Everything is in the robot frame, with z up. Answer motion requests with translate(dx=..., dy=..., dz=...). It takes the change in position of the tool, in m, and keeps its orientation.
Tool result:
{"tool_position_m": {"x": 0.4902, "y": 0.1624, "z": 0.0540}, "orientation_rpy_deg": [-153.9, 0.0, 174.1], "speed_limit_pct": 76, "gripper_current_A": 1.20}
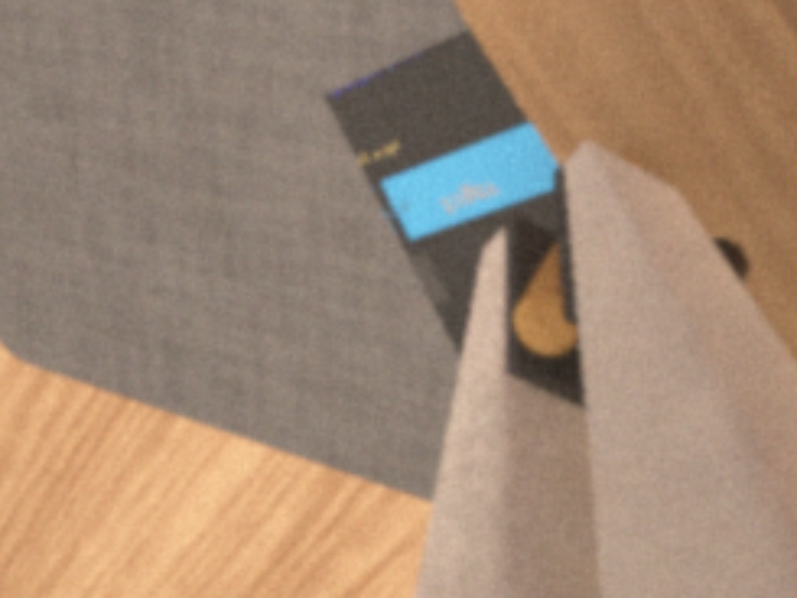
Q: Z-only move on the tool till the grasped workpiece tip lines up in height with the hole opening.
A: translate(dx=0.0000, dy=0.0000, dz=-0.0003)
